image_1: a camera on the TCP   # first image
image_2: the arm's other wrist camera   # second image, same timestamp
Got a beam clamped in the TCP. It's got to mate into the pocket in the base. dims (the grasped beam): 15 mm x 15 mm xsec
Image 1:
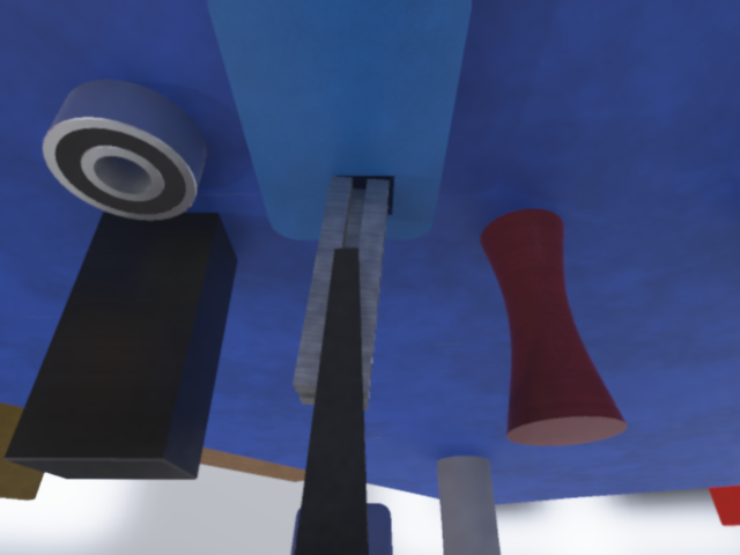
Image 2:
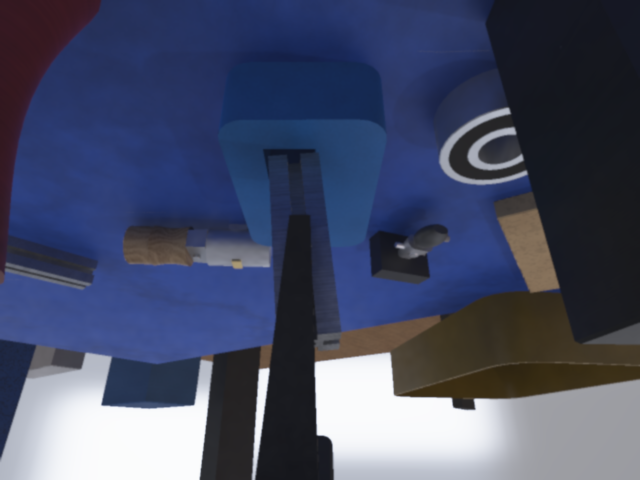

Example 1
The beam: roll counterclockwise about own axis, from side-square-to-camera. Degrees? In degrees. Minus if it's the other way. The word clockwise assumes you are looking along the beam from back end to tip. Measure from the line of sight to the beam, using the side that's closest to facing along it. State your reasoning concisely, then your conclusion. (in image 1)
Across its tip, its midline runs from (332, 195) to (388, 199)
Square to the camera, that would run from (332, 193) to (387, 201)
So it's rolled about 6° counterclockwise
So: 6
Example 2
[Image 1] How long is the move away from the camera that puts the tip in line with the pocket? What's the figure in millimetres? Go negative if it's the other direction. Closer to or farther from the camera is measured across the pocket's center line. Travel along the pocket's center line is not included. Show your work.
Image 1: tip at (360, 197), pocket at (364, 196)
Image 2: tip at (294, 170), pocket at (290, 165)
Let g be the gap along the axis, d the offset away from image 1's camera, and s the offset to the right in image 1
s ≈ -1.2 mm
In image 1 it looks 0.2 mm out along the axis: 0.74 g + 0.68 d = 0.2
In image 2 it looks 1.6 mm out along the axis: 0.8 g - 0.6 d + 0.04 s = 1.6
Solving: g = 1.3 mm, d = -1.1 mm
So: 1.1
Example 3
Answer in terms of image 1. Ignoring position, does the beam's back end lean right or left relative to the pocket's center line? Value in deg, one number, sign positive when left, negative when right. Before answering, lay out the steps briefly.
Tip at (360, 197)
10 mm back along its center line: (356, 227)
If it were straight, that would be at (360, 226)
The difference has a component of 3.7 px left
At about 3.87 px/mm, that's 3.7 / 3.87 = 1.0 mm
Its back end leans asin(1.0 / 10) = 6° that way, so its tip points right
So: 6
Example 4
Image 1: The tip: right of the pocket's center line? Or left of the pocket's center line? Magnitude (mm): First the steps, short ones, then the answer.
Tip at (360, 197), pocket at (364, 196)
Gap along the axis ≈ 1.3 mm
Pushed straight in, it lands at (360, 193)
Its miss has a component of 4.5 px left
Scale that way ≈ 3.67 px/mm
Offset = 4.5 / 3.67 = 1.2 mm
So: left, 1.2 mm
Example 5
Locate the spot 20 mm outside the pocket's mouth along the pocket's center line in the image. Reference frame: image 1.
(364, 256)
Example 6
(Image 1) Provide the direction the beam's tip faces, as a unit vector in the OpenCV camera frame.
[0.10, -0.87, 0.49]
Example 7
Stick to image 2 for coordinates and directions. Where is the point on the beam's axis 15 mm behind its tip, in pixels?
(298, 210)
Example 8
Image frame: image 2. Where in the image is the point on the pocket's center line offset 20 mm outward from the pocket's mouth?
(288, 221)
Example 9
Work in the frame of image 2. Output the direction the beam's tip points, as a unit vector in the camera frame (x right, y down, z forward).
[-0.10, -0.87, 0.49]
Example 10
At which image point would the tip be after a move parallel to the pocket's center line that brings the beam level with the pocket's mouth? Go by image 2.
(295, 167)
